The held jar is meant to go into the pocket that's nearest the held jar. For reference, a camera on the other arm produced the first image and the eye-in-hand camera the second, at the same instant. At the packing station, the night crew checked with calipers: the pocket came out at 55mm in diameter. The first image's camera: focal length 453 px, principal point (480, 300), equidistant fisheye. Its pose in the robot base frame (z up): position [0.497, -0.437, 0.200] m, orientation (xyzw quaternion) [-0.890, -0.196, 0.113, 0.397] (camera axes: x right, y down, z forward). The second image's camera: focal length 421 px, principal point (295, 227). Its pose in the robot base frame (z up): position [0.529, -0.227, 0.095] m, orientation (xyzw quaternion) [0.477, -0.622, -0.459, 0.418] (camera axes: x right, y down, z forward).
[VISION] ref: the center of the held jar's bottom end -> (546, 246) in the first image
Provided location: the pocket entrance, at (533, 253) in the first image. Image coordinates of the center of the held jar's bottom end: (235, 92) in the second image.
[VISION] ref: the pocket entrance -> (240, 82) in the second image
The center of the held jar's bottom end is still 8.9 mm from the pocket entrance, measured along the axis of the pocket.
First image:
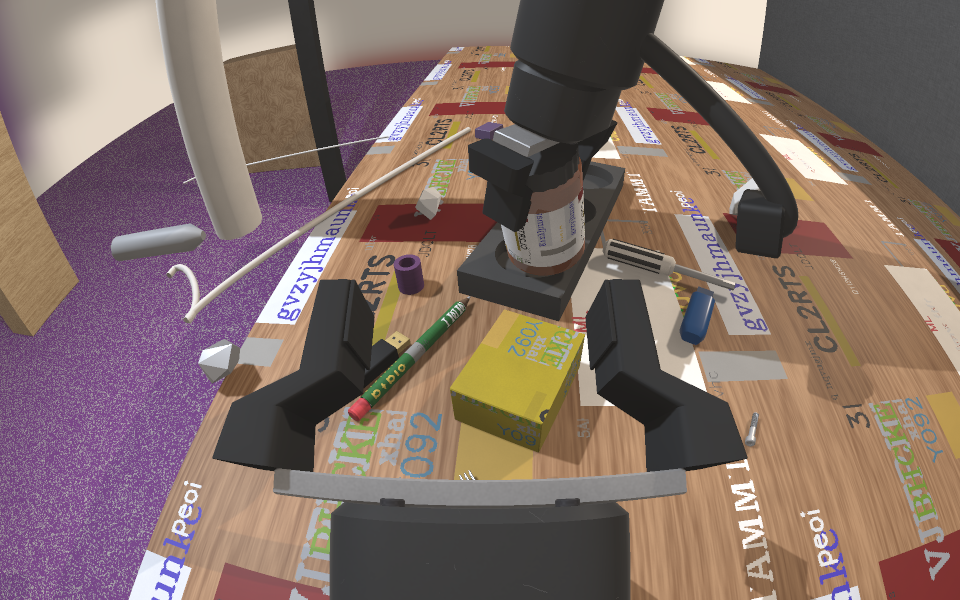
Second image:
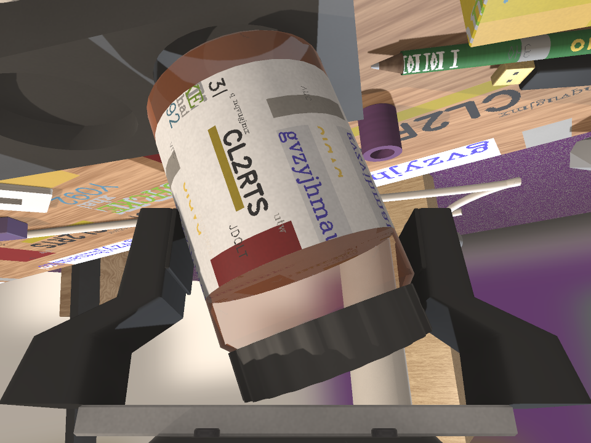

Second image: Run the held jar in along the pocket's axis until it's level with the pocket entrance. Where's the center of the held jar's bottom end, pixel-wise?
(234, 66)
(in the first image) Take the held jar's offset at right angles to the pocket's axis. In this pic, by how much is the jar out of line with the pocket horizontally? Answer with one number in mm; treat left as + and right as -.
-8.4 mm
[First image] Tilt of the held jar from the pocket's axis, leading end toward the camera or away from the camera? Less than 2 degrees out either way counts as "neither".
away
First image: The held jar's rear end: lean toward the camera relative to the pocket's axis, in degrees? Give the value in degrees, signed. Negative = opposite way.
14
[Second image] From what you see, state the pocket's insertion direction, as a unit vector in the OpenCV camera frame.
[-0.08, -0.97, 0.23]
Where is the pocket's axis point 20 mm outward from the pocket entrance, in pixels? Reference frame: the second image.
(244, 138)
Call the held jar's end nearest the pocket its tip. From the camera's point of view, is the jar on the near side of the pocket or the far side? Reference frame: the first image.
The near side.
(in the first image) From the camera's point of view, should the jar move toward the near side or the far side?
Toward the far side.
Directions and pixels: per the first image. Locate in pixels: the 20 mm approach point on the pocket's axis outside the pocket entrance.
(534, 229)
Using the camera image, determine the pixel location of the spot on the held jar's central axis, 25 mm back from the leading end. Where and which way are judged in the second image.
(262, 164)
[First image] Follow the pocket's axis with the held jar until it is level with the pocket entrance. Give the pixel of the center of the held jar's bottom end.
(545, 256)
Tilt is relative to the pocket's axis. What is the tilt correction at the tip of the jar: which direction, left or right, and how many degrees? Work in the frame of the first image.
Left, 7°
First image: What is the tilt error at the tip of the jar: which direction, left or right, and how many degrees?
Right, 7°
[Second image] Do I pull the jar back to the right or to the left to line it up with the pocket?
right
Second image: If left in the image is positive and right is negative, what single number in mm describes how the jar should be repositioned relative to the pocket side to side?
-1.8 mm
